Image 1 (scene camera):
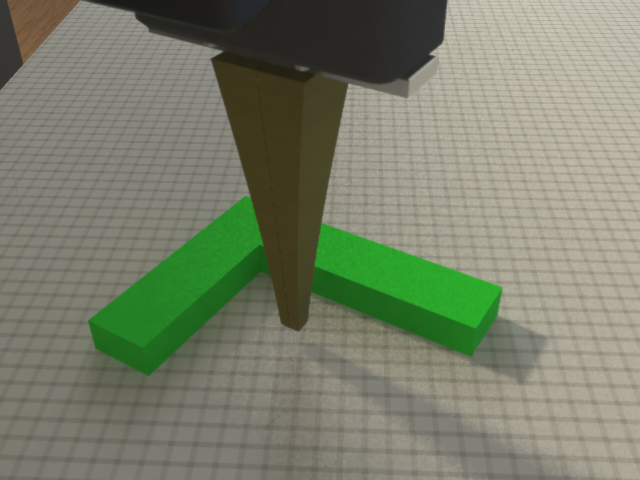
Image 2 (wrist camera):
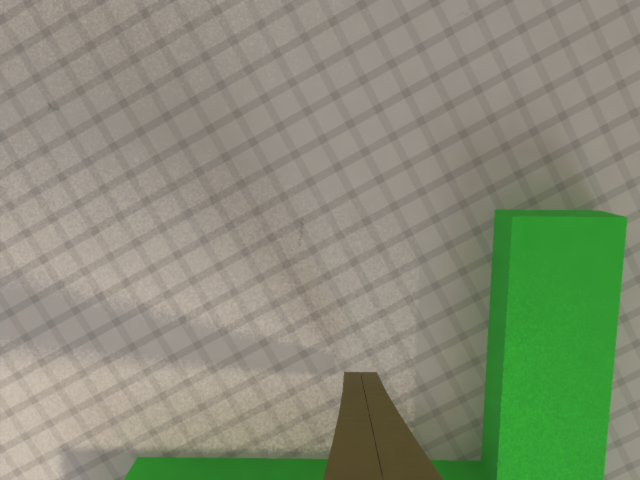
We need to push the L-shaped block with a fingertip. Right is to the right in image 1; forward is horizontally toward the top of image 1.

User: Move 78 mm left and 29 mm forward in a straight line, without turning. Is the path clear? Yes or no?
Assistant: No
